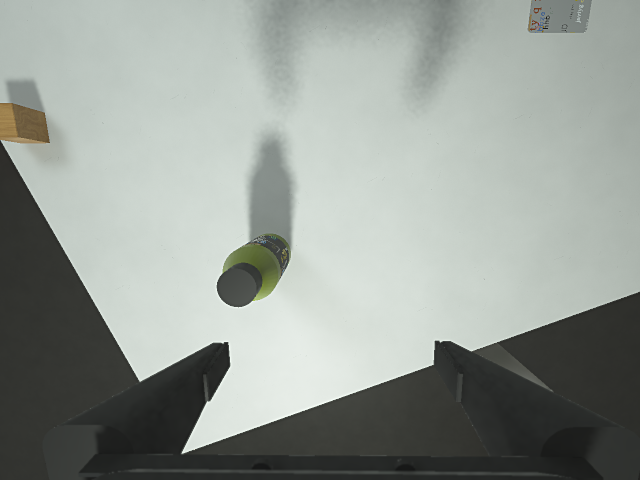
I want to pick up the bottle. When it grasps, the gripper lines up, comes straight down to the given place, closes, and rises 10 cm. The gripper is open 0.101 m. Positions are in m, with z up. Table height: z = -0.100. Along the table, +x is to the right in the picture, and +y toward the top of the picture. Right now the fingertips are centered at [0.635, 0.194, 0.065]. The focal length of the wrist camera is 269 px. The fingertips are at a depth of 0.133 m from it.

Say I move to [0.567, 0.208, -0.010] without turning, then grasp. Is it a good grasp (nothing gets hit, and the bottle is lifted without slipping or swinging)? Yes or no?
Yes

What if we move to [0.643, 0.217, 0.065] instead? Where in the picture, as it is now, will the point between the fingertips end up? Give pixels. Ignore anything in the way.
[348, 308]

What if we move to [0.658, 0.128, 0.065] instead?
[373, 467]
